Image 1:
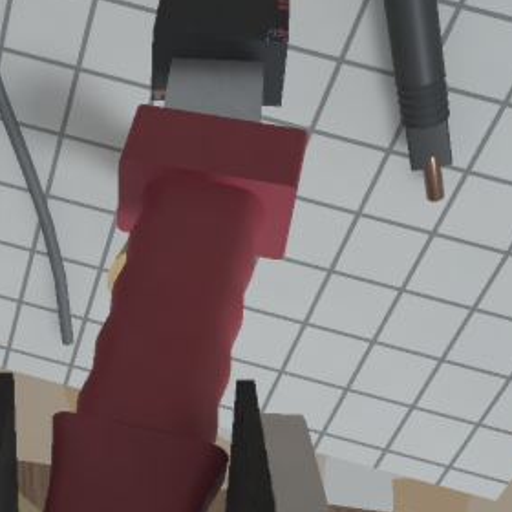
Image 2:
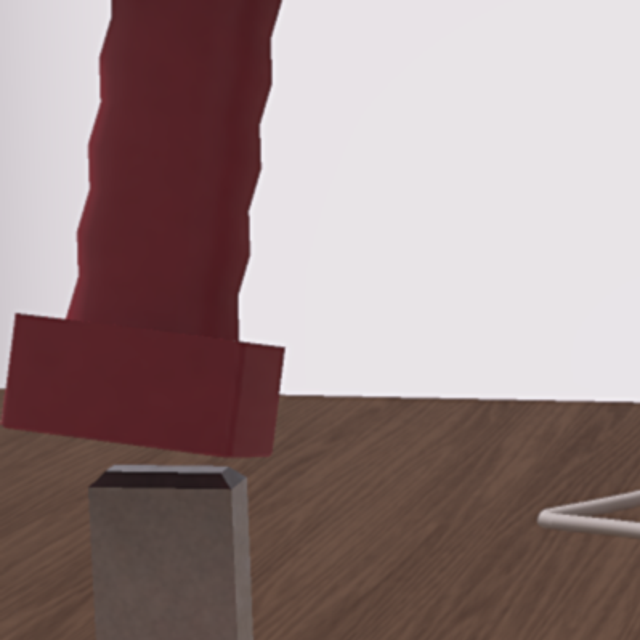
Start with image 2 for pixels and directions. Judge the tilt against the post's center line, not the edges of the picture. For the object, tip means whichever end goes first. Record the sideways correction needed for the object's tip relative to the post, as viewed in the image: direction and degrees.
Right, 10°
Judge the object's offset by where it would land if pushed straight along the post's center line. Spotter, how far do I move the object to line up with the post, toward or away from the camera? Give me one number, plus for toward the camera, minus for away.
-3 mm
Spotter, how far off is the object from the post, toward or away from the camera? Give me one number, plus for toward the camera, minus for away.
+3 mm
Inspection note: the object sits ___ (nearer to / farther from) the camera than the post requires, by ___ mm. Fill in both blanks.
Nearer to, 3 mm
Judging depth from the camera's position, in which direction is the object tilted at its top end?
Away from the camera's position
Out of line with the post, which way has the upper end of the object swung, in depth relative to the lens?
Away from the lens
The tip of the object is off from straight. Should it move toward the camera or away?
away
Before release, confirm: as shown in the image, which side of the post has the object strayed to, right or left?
Left
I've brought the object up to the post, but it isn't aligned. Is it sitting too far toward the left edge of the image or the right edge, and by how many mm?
The left edge, 3 mm
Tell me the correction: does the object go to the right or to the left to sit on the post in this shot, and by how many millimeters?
To the right, 3 millimeters
